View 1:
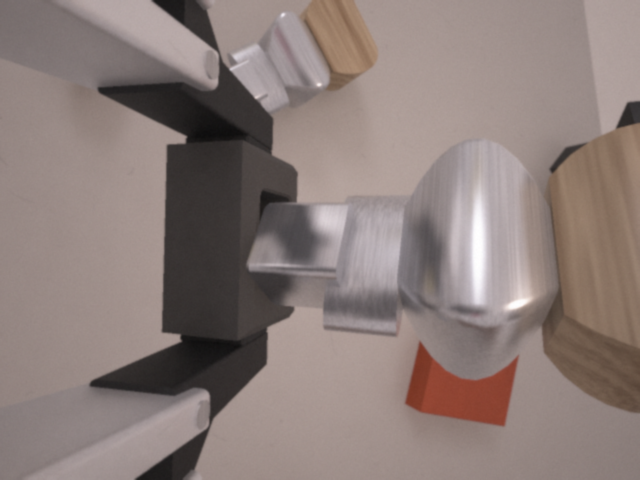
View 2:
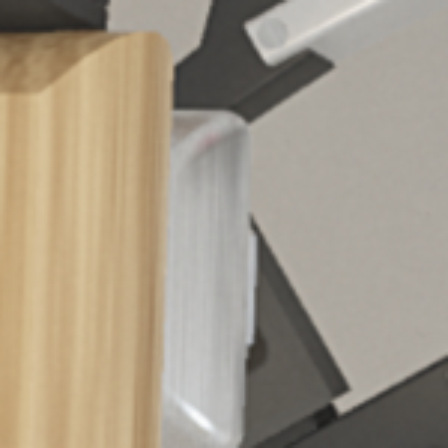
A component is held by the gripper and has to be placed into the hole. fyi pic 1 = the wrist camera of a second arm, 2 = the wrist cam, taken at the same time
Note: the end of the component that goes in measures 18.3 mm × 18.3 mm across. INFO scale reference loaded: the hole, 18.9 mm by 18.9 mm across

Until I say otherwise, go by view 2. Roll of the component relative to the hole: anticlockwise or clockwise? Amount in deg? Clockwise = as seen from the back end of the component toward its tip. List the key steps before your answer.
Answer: Across its tip, its midline runs from (192, 347) to (196, 228)
Matched to the hole, that would run from (223, 339) to (165, 236)
So it's rolled about 32° clockwise
Answer: Clockwise, 32°

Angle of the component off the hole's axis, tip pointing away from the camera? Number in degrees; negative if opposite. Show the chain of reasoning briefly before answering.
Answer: If it were straight, the component would be seen about 15° from end-on
It's seen about 14° from end-on
Its back end leans 15 - 14 = 1° nearer to the camera, so its tip points further from the camera
Answer: 1

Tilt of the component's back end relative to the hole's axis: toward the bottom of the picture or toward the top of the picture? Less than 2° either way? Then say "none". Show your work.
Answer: Tip at (194, 287)
50 mm back along its center line: (83, 280)
If it were straight, that would be at (74, 286)
The difference has a component of 5.7 px toward the top of the picture
At about 9.37 px/mm, that's 5.7 / 9.37 = 0.6 mm
Its back end leans asin(0.6 / 50) = 1° that way, so its tip points toward the bottom of the picture
Answer: none

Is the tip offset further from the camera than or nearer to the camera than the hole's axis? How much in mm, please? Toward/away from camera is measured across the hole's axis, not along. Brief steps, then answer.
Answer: View 2: tip at (194, 287), hole at (186, 333)
View 1: tip at (270, 254), hole at (277, 233)
Let g be the gap along the axis, d the offset away from view 2's camera, and s the offset downward in view 2
s ≈ -6.6 mm
In view 2 it looks -2.0 mm out along the axis: 0.27 g + 0.96 d + 0.07 s = -2.0
In view 1 it looks -1.5 mm out along the axis: 0.92 g + 0.35 d + 0.18 s = -1.5
Solving: g = 0.3 mm, d = -1.7 mm
Answer: Nearer, 1.7 mm
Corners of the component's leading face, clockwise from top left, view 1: (266, 201), (291, 243), (274, 305), (244, 269)
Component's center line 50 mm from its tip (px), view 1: (508, 264)
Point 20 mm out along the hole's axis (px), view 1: (358, 234)
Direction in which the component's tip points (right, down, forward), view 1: [-0.95, -0.02, 0.32]
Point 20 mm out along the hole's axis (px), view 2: (145, 338)
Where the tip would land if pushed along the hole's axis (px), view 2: (195, 287)
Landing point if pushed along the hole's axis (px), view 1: (268, 254)

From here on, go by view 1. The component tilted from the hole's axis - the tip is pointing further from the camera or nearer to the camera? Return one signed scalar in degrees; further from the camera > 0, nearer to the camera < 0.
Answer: 1
